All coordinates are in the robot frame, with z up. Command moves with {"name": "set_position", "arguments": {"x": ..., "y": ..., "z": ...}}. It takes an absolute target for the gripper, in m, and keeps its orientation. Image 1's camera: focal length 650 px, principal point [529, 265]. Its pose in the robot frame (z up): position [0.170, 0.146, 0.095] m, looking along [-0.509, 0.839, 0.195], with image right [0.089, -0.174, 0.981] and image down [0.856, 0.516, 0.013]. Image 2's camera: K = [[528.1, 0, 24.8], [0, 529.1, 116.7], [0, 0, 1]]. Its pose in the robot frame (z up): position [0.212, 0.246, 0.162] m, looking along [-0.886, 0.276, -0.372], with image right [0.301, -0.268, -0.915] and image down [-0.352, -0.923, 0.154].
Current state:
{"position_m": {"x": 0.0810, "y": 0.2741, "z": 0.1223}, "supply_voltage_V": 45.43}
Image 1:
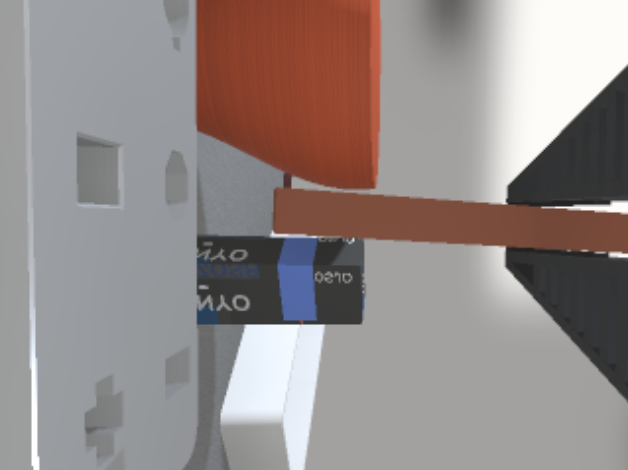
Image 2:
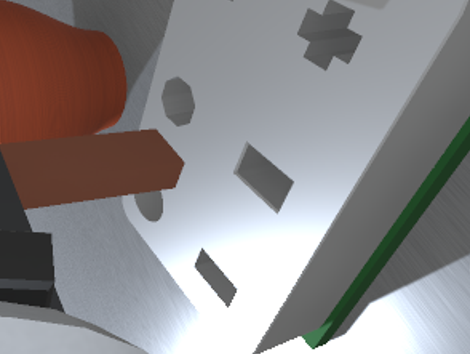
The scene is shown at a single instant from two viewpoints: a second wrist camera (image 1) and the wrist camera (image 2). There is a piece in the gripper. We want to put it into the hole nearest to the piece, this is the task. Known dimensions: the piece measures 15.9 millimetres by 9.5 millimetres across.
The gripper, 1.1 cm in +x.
{"name": "set_position", "arguments": {"x": 0.0920, "y": 0.2741, "z": 0.1223}}
